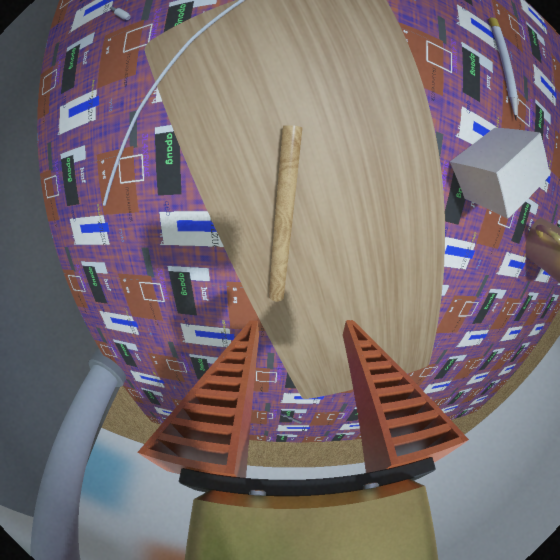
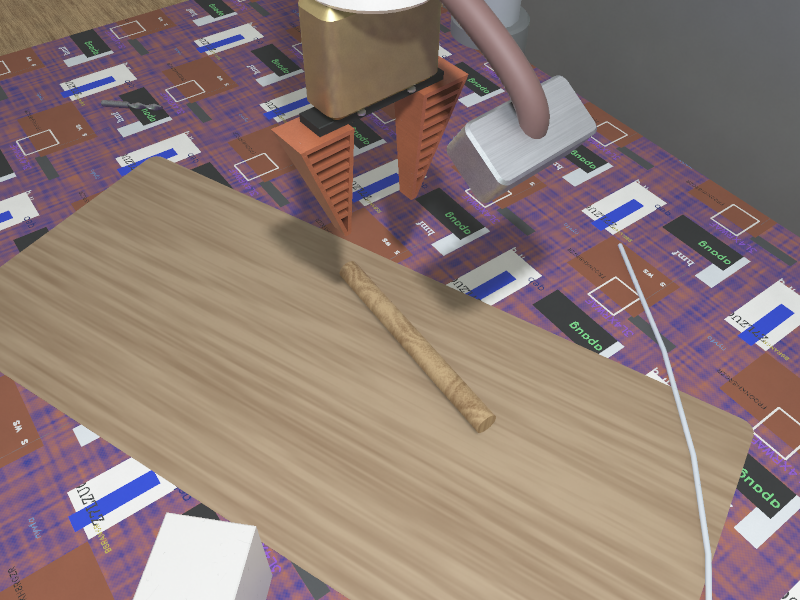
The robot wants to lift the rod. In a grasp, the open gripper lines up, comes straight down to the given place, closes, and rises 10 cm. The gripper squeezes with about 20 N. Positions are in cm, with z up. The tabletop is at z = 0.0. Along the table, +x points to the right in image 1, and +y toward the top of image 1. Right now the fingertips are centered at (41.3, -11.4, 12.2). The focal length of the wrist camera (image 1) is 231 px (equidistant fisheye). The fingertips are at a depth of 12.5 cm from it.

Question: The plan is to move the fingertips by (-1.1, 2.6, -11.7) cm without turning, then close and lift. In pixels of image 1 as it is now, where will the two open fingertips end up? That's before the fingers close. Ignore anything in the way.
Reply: (257, 219) and (308, 219)

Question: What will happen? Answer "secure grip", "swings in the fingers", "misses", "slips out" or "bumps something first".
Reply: secure grip
